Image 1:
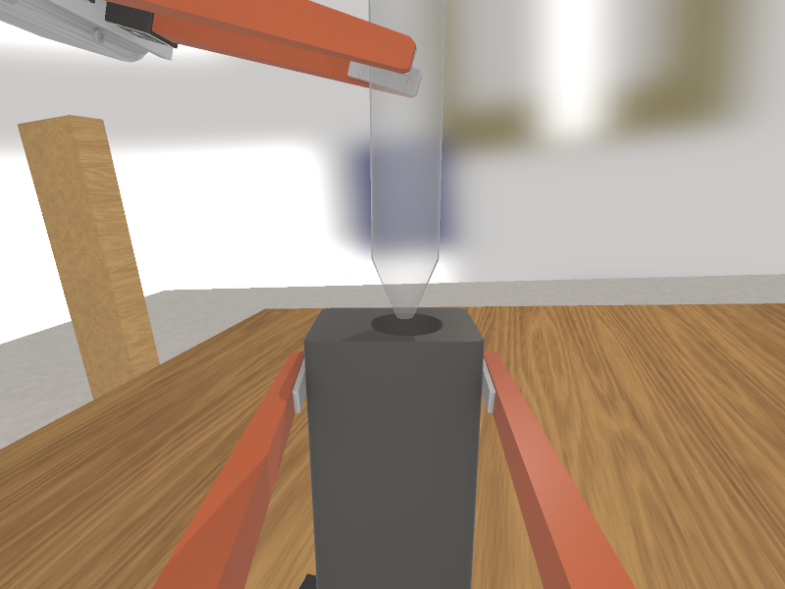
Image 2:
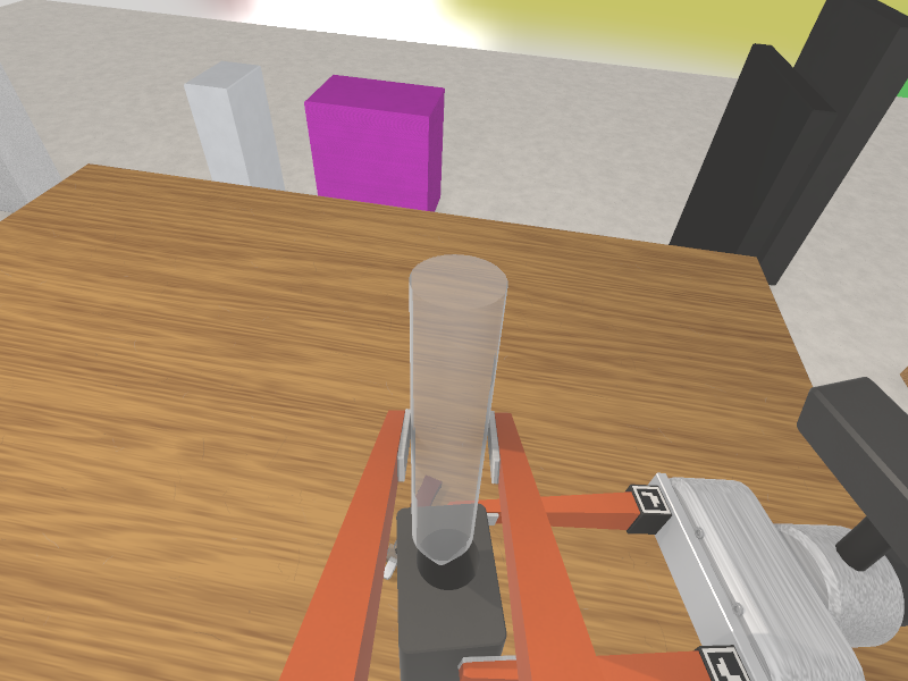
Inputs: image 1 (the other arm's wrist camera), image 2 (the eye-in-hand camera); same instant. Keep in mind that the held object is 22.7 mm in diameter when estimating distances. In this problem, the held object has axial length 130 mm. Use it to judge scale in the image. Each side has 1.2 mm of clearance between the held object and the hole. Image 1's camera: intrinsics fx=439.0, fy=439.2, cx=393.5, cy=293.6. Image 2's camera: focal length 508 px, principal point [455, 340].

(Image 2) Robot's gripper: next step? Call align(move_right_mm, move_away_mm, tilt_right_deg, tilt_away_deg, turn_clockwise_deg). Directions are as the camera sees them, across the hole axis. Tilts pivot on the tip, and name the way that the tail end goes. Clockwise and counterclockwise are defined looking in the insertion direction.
align(2.7, 1.0, 0, 0, 0)
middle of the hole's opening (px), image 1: [406, 323]
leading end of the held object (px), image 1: [404, 316]
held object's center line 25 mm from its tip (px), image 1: [405, 245]
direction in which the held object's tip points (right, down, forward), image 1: [0.00, 0.97, 0.24]
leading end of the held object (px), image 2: [441, 558]
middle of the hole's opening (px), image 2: [448, 557]
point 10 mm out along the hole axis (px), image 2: [449, 545]
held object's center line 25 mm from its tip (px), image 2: [443, 524]
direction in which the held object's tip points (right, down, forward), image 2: [-0.05, 0.77, 0.64]
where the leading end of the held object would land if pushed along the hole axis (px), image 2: [441, 559]
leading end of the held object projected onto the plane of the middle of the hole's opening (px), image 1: [404, 321]
